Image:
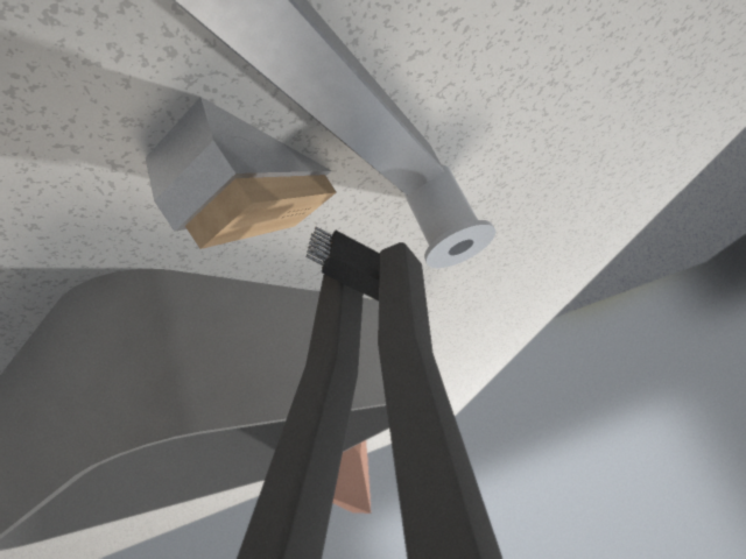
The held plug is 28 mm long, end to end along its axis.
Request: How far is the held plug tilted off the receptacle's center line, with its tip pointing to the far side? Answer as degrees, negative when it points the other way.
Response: -17
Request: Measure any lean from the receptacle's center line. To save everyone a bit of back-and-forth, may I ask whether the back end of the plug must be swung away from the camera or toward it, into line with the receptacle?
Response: Toward
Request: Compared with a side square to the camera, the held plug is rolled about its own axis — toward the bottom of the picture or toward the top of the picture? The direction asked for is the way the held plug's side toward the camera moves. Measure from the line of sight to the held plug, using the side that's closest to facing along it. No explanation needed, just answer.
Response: down
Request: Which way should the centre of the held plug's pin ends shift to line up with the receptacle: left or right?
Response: right
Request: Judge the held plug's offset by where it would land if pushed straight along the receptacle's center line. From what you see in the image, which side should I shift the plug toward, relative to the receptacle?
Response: The right
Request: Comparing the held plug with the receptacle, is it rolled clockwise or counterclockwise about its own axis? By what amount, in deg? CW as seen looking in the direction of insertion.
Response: 0°
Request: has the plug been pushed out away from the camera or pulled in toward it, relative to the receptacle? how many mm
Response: pulled in toward the camera, 11.5 mm
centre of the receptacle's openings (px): (296, 212)
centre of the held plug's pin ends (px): (310, 241)
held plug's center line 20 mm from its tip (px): (371, 272)
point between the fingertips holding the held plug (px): (371, 270)
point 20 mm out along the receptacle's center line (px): (332, 266)
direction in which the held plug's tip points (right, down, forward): [-0.85, -0.44, -0.29]
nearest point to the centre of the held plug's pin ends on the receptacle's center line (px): (317, 243)
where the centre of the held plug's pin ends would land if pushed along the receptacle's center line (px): (288, 207)
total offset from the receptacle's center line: 11.6 mm
